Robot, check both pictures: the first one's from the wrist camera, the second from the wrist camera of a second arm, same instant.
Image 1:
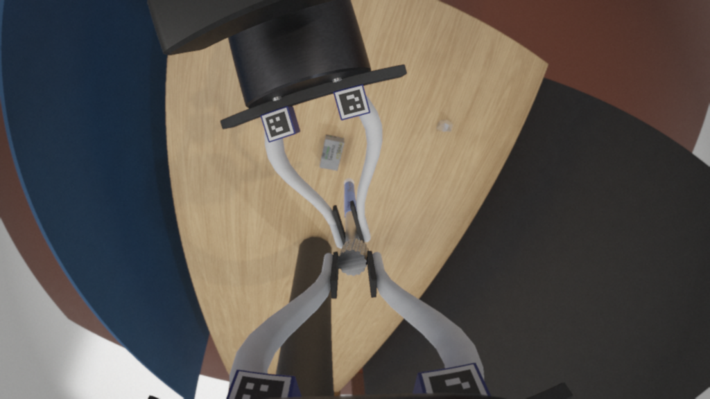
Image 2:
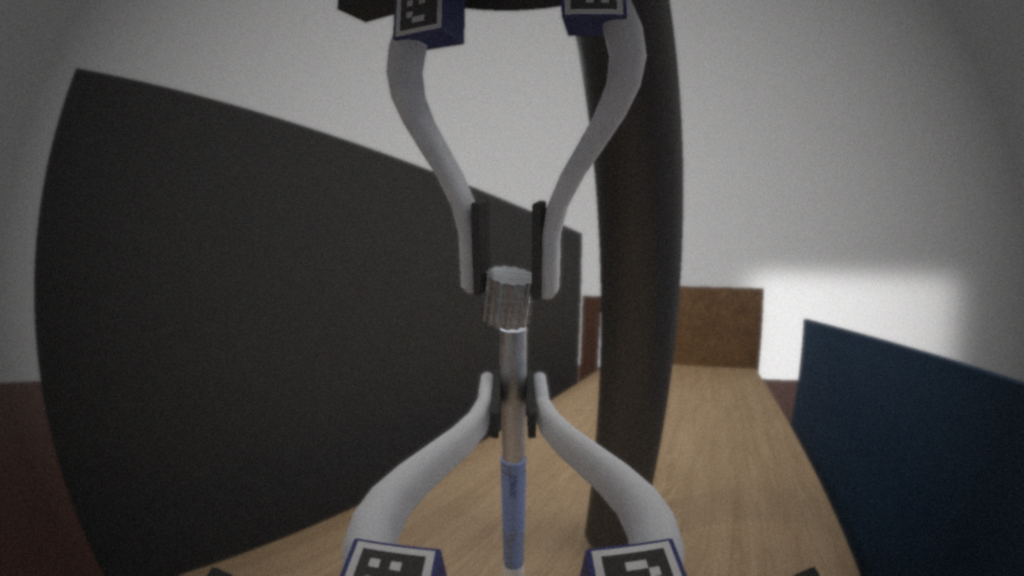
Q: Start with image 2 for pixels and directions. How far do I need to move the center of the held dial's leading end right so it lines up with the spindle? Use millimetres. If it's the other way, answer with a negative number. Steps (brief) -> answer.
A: Leading end at [505, 318], spindle at [513, 328]
Gap along the axis ≈ 5.2 mm
Pushed straight on, it lands at [505, 333]
Its miss has a component of 7.7 px left
Scale that way ≈ 3.1 px/mm
Offset = 7.7 / 3.1 = 2.5 mm
Answer: 2.5
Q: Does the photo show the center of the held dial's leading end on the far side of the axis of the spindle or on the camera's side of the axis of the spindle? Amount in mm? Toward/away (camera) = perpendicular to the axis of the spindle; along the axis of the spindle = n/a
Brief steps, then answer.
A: Image 2: leading end at [505, 318], spindle at [513, 328]
Image 1: leading end at [355, 251], spindle at [353, 254]
Let g be the gap along the axis, d the offset away from image 2's camera, and s the offset to the right in image 2
s ≈ -2.5 mm
In image 2 it looks 3.2 mm out along the axis: 0.95 g + 0.32 d = 3.2
In image 1 it looks -2.0 mm out along the axis: 0.56 g + 0.81 d + 0.18 s = -2.0
Solving: g = 5.2 mm, d = -5.5 mm
Answer: camera's side, 5.5 mm
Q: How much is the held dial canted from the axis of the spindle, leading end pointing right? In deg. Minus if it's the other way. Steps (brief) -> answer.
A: Leading end at [505, 318]
10 mm back along its center line: [509, 288]
If it were straight, that would be at [505, 286]
The difference has a component of 4.1 px right
At about 3.3 px/mm, that's 4.1 / 3.3 = 1.2 mm
Its back end leans asin(1.2 / 10) = 7° that way, so its leading end points left
Answer: -7
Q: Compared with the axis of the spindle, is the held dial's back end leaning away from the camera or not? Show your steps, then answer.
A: If it were straight, the held dial would be seen about 73° from end-on
It's seen about 63° from end-on
Its back end leans 73 - 63 = 10° towards the camera, so its leading end points away from the camera
Answer: no
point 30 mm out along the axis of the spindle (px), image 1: [355, 288]
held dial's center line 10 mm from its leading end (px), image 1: [352, 259]
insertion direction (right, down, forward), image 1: [-0.04, -0.37, 0.93]
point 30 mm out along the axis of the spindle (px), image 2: [513, 236]
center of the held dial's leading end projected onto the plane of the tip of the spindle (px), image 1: [355, 246]
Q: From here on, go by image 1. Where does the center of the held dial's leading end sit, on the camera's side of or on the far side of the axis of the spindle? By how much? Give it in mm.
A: camera's side, 5.9 mm
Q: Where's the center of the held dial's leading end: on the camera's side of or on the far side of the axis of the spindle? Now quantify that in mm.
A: camera's side, 5.9 mm
